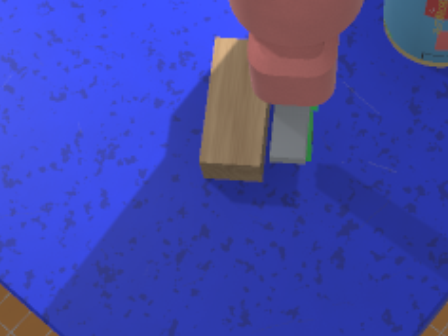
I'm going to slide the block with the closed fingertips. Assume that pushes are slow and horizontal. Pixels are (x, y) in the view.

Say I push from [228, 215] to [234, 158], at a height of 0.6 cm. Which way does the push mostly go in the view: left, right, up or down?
up

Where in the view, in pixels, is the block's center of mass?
[238, 109]

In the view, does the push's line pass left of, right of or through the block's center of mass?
Through it

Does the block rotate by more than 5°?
No.
